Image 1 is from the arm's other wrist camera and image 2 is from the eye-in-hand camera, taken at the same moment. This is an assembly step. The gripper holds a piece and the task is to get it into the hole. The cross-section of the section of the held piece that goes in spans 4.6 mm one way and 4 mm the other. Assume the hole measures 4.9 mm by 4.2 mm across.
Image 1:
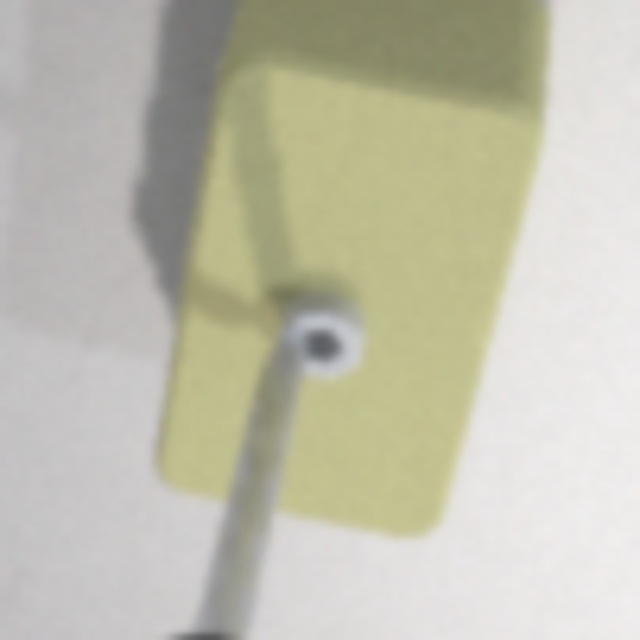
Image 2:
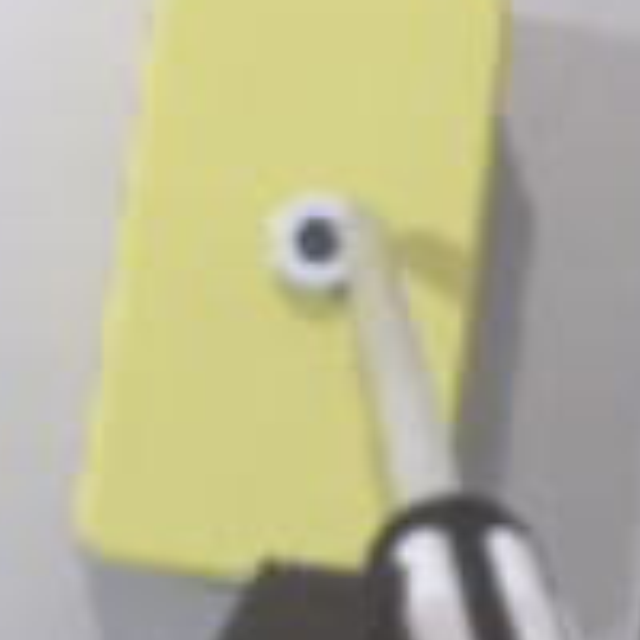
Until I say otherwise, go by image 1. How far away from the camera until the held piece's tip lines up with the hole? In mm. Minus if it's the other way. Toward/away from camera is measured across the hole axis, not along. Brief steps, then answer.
Tip at x=284, y=359, hole at x=320, y=346
Gap along the axis ≈ 1.8 mm
Pushed straight in, it lands at x=286, y=349
Its miss has a component of 10.1 px away from the camera
Scale that way ≈ 7.3 px/mm
Offset = 10.1 / 7.3 = 1.4 mm
So: -1.4

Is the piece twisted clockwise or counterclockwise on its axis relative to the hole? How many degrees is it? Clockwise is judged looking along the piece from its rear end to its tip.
Unclear from this view: probably between 18° clockwise and 13° counterclockwise. I'd look again from closer, or from another side.

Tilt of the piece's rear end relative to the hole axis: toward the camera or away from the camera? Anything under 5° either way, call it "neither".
Toward

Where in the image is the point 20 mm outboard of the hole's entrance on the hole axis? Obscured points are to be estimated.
x=297, y=465

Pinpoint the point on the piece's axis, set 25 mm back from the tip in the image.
x=266, y=436

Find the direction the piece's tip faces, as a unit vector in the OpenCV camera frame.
[0.12, -0.27, 0.96]

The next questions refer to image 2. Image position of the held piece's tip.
x=359, y=229

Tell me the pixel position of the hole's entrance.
x=318, y=240

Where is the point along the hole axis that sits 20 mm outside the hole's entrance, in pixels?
x=342, y=221

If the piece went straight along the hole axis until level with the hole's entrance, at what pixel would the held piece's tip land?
x=357, y=231
